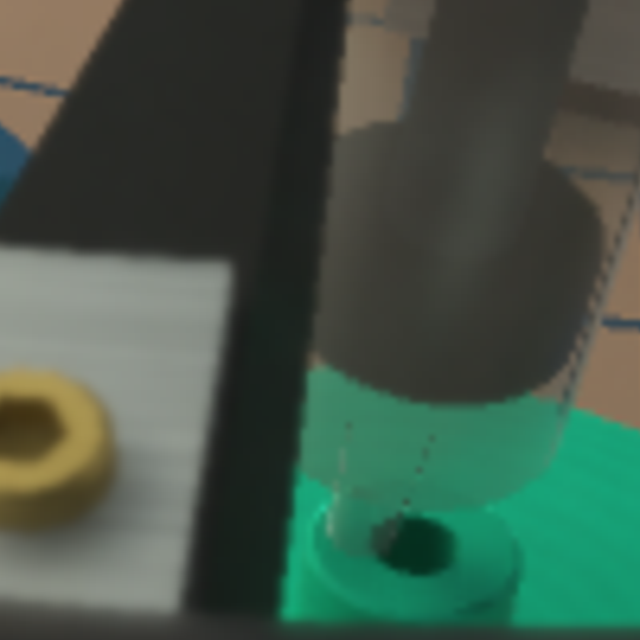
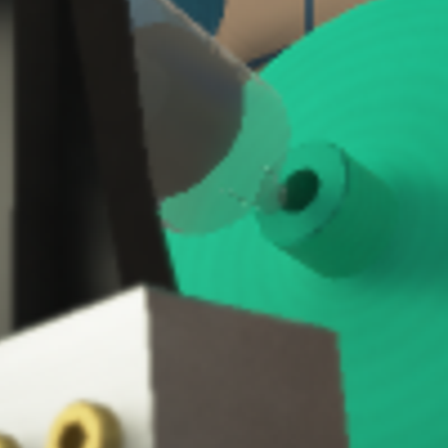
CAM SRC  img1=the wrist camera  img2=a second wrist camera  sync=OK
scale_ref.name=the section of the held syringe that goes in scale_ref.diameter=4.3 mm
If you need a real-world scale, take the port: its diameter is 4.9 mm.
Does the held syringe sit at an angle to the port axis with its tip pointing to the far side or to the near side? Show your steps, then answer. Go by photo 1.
Tip at [359, 534]
30 mm back along its center line: [479, 117]
If it were straight, that would be at [423, 84]
The difference has a component of 20.9 px to the near side
At about 11.12 px/mm, that's 20.9 / 11.12 = 1.9 mm
Its tail end leans asin(1.9 / 30) = 4° that way, so its tip points to the far side
=> far side
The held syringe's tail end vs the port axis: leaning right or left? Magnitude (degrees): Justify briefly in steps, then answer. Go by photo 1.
Tip at [359, 534]
30 mm back along its center line: [479, 117]
If it were straight, that would be at [423, 84]
The difference has a component of 60.5 px right
At about 21.63 px/mm, that's 60.5 / 21.63 = 2.8 mm
Its tail end leans asin(2.8 / 30) = 5° that way, so its tip points left
=> 5 degrees right
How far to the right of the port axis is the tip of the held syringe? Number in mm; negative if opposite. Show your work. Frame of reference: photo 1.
Tip at [359, 534], port at [414, 545]
Gap along the axis ≈ 0.3 mm
Pushed straight in, it lands at [359, 539]
Its miss has a component of 55.6 px left
Scale that way ≈ 19.22 px/mm
Offset = 55.6 / 19.22 = 2.9 mm
=> -2.9
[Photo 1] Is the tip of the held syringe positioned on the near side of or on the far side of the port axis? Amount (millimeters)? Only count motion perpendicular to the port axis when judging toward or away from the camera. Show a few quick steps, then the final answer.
Photo 1: tip at [359, 534], port at [414, 545]
Photo 2: tip at [272, 198], port at [298, 190]
Let g be the gap along the axis, d the offset away from photo 1's camera, and s the offset to the right in photo 1
s ≈ -2.9 mm
In photo 1 it looks 0.1 mm out along the axis: 0.73 g + 0.68 d + 0.01 s = 0.1
In photo 2 it looks 2.1 mm across the axis (down is positive): -0.72 d - 0.69 s = 2.1
Solving: g = 0.3 mm, d = -0.1 mm
=> 0.1 mm to the near side
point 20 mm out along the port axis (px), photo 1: [459, 261]
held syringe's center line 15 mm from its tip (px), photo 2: [190, 137]
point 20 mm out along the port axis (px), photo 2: [172, 99]
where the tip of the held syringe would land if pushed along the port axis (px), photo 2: [274, 200]
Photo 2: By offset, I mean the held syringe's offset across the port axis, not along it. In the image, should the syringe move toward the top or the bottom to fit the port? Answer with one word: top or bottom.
top
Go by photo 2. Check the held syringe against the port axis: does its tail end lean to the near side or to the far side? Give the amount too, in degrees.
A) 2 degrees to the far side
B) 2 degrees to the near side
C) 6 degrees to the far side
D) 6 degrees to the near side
D
